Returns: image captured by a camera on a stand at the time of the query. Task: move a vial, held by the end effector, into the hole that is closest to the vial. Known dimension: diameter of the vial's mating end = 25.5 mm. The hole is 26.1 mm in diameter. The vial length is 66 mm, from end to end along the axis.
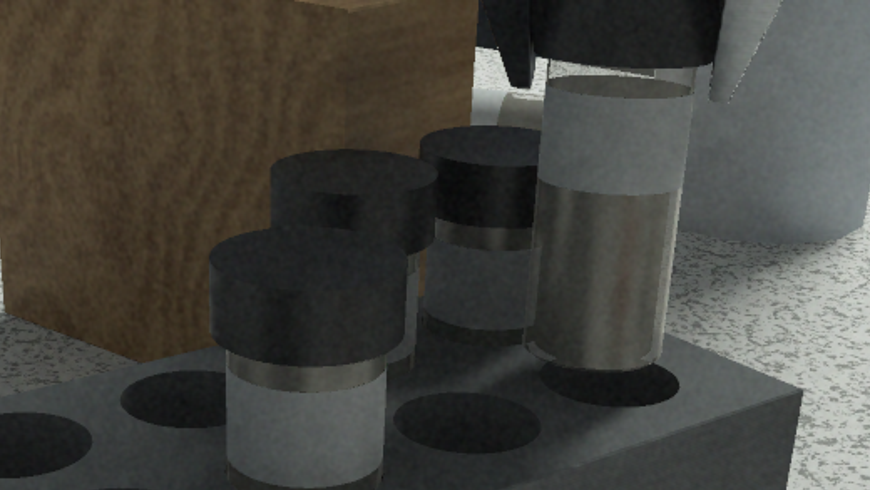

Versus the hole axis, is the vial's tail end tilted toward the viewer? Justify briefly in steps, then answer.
If it were straight, the vial would be seen about 69° from end-on
It's seen about 72° from end-on
Its tail end leans 72 - 69 = 3° away from the viewer, so its leading end points toward the viewer
=> no

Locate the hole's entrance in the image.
[609, 379]

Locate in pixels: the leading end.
[590, 352]

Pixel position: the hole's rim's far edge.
[611, 353]

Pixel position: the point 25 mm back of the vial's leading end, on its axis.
[605, 219]

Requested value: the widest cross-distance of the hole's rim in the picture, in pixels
140

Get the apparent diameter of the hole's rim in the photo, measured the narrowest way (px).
53

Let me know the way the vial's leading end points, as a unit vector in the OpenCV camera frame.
[-0.03, 0.92, 0.39]

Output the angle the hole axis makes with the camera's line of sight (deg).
68

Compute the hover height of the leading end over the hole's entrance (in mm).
5.6

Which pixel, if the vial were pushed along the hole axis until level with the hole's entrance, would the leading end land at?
[587, 379]

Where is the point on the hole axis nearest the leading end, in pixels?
[612, 351]

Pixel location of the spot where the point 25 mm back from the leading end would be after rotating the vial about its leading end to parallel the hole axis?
[604, 222]

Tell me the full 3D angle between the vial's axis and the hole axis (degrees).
4
